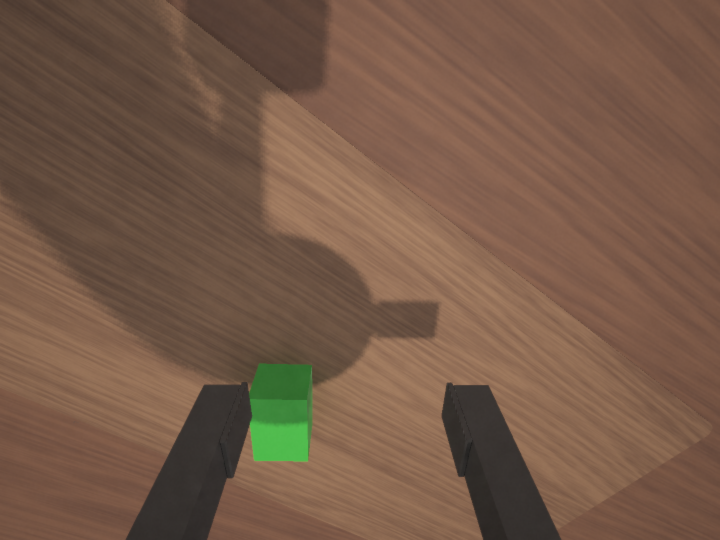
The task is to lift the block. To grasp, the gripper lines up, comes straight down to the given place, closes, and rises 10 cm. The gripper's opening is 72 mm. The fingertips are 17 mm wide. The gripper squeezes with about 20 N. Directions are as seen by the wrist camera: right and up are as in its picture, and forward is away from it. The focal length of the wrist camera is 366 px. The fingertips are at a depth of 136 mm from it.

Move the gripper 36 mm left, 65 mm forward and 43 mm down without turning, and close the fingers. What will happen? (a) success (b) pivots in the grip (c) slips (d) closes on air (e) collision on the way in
a

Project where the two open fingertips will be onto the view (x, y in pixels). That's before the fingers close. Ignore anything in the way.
(220, 435) and (352, 435)

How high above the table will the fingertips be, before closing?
11 mm

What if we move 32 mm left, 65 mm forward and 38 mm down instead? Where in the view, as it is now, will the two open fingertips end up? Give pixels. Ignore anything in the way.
(226, 426) and (358, 425)

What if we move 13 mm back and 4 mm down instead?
(238, 426) and (452, 425)

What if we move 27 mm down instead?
(250, 471) and (443, 470)

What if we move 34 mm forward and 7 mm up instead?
(272, 357) and (426, 358)

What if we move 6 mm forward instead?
(254, 393) and (440, 393)

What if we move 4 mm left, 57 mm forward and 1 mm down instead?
(274, 362) and (410, 362)

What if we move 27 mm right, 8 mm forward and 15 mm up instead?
(326, 354) and (508, 355)
